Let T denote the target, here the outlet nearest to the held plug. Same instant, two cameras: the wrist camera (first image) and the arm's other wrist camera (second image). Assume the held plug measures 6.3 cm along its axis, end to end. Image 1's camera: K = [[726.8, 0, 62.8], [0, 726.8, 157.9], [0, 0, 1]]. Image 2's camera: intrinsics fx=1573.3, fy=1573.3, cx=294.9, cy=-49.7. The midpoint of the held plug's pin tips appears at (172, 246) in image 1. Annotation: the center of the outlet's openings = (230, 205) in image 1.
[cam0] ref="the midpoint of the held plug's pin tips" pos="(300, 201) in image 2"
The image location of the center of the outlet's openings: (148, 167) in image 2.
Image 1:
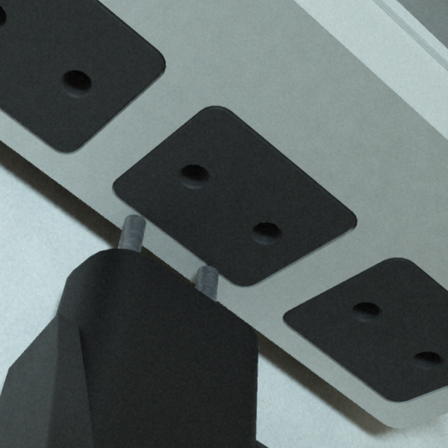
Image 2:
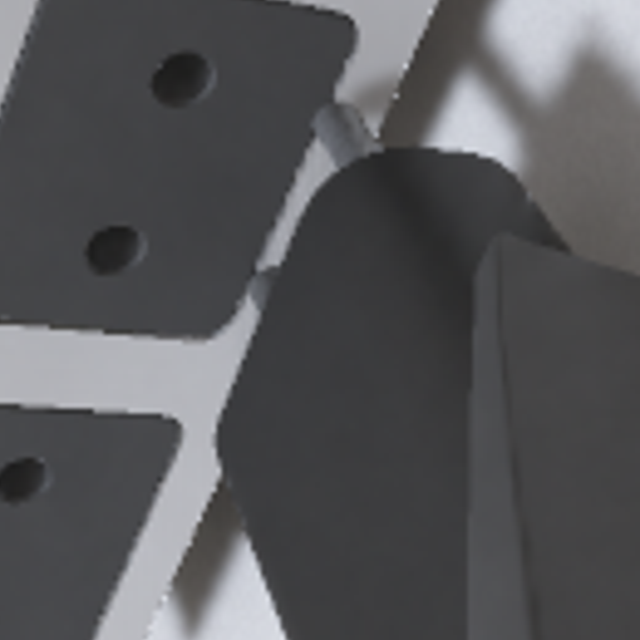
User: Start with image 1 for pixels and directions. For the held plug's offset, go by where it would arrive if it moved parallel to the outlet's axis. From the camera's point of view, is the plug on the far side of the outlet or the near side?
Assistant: The far side
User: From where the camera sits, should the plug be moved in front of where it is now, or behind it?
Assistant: in front
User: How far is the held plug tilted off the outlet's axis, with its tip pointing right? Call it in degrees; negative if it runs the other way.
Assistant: 0
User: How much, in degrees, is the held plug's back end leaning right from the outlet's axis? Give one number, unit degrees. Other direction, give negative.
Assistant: 0
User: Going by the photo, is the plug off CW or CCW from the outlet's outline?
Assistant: It's off 2° CCW.
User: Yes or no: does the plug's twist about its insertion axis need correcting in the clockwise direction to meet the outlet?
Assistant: Yes
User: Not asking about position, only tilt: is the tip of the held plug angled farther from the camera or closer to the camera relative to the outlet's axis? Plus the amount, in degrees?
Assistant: 0 degrees
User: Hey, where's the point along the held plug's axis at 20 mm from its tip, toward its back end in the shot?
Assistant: (160, 324)
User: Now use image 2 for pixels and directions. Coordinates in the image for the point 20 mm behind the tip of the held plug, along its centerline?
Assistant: (375, 341)
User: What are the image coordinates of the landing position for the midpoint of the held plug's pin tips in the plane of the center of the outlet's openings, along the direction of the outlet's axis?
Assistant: (296, 193)
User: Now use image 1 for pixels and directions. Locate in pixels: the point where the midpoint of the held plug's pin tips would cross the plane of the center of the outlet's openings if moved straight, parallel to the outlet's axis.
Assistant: (173, 242)
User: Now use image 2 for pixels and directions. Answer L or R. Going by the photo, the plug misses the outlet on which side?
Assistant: R
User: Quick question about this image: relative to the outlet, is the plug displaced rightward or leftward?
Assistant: It's displaced rightward.
